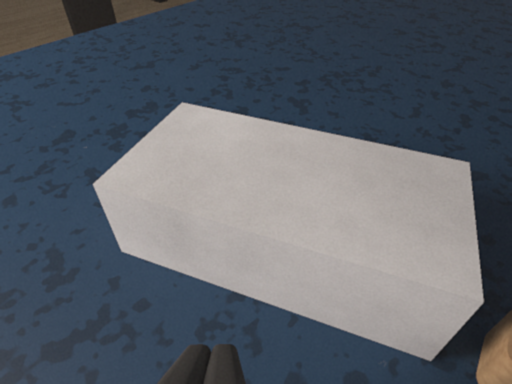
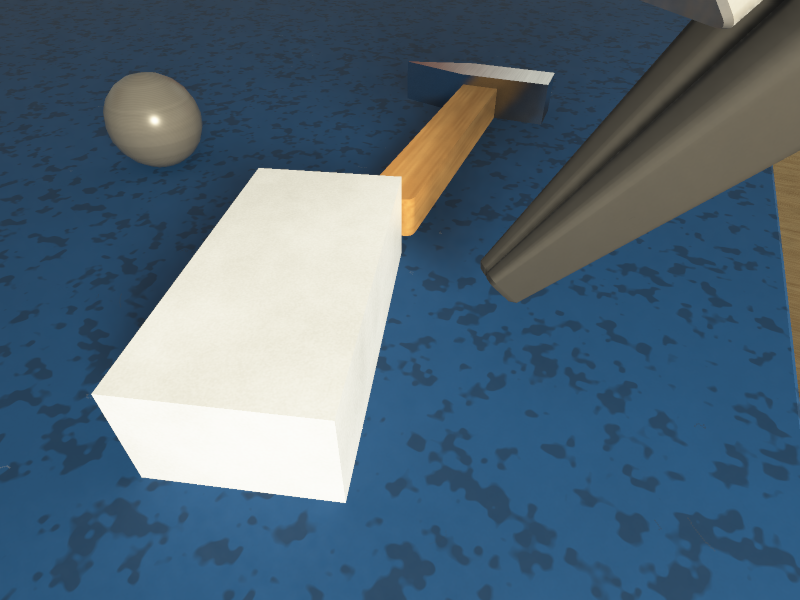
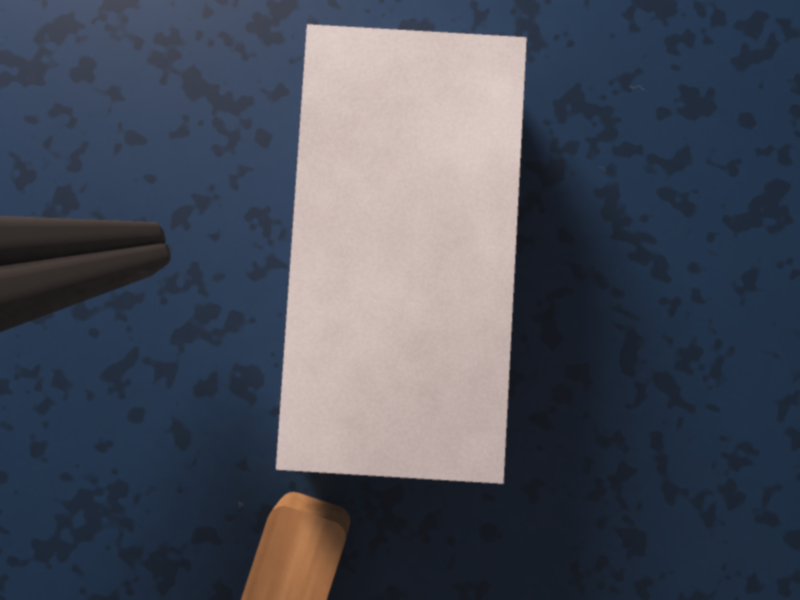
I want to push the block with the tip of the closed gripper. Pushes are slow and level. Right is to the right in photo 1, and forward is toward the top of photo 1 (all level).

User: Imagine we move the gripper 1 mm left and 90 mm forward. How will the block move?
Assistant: It slides, and turns clockwise by about 35° (seen from above).

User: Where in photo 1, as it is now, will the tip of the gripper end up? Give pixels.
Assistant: [229, 154]

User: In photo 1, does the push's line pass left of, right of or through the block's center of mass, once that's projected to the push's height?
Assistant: Left of it
